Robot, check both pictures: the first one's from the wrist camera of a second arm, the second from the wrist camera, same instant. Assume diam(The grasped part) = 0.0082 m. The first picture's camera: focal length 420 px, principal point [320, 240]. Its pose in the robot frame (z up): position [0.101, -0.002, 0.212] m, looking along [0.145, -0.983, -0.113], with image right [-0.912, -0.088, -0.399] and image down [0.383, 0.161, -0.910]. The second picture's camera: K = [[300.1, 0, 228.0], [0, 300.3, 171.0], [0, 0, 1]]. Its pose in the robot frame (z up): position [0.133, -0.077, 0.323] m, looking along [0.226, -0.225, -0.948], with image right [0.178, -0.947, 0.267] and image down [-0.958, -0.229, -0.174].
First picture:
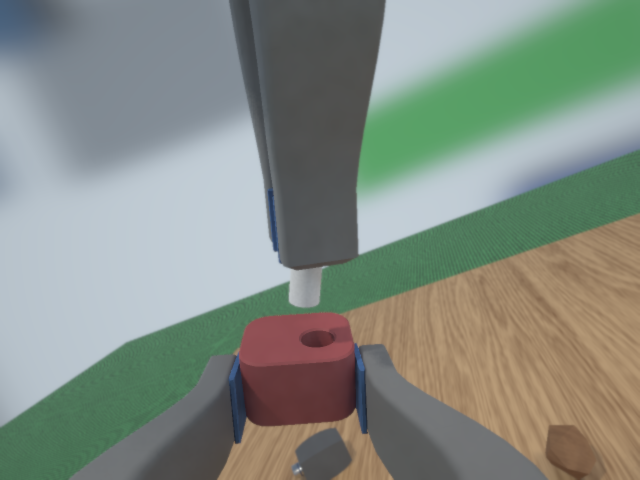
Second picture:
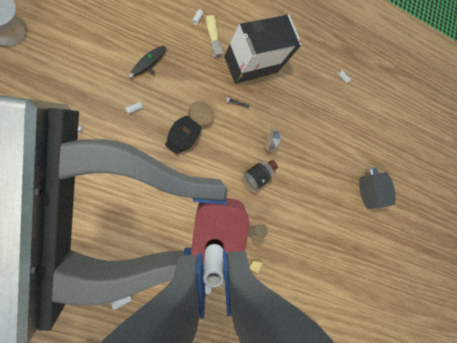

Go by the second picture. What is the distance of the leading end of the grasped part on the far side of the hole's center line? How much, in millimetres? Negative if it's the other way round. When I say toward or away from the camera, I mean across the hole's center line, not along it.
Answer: -3
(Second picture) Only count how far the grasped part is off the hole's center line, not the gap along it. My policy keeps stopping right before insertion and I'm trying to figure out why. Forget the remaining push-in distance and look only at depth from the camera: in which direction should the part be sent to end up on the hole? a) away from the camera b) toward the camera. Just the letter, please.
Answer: a
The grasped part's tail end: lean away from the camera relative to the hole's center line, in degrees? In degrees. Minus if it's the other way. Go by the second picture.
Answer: 7
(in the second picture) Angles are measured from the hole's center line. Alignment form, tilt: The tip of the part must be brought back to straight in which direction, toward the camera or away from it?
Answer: The tip must be brought back 7° away from the camera.
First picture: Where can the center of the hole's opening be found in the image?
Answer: [317, 337]
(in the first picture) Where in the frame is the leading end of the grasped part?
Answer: [304, 300]
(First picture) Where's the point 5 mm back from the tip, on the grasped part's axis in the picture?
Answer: [305, 283]
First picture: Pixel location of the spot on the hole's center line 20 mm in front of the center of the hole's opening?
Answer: [313, 270]
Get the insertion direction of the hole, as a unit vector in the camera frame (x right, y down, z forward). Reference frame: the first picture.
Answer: [0.05, 0.95, 0.30]
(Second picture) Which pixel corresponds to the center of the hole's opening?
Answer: [214, 248]
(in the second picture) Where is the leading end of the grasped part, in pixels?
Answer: [214, 252]
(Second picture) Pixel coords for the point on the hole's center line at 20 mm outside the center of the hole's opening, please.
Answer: [214, 267]
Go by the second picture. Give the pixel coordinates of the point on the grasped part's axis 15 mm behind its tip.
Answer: [213, 272]
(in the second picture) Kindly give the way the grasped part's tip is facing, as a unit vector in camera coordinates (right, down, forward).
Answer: [-0.03, -0.28, 0.96]
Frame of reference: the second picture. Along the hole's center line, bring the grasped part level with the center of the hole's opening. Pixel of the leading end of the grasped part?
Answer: [214, 242]
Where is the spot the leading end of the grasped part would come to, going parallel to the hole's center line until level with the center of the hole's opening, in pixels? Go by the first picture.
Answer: [306, 339]
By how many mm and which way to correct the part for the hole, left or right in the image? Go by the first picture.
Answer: 3 mm right
